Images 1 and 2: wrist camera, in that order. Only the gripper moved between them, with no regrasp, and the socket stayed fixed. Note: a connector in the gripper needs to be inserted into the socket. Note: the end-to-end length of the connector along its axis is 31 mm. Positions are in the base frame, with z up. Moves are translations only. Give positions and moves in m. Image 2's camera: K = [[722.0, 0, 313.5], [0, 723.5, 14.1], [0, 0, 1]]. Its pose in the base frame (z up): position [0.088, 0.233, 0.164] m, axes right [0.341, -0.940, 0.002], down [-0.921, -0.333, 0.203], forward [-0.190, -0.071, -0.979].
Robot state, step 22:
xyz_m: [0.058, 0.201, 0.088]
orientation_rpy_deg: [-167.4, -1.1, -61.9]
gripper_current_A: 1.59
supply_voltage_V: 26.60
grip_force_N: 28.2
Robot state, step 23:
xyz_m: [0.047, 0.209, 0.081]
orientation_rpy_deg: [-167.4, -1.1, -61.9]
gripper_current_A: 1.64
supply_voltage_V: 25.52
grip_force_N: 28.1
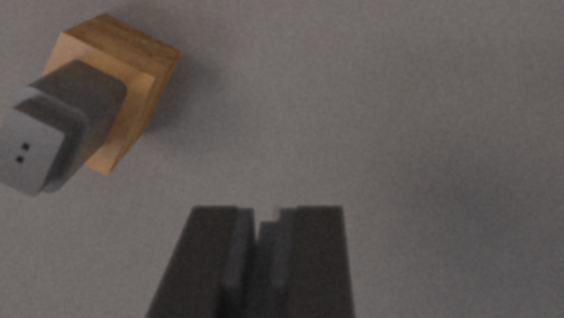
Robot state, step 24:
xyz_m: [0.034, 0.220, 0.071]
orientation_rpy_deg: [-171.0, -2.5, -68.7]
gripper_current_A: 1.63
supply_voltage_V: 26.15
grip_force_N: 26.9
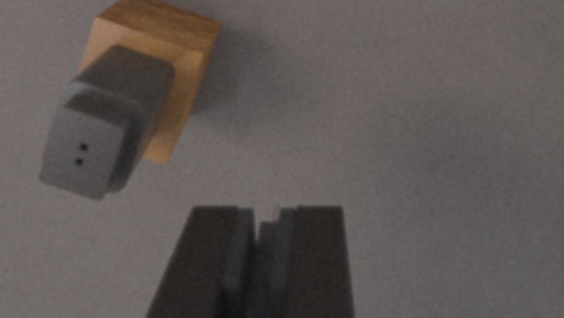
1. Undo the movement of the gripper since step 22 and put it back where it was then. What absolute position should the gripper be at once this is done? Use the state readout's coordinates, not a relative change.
[0.058, 0.201, 0.088]
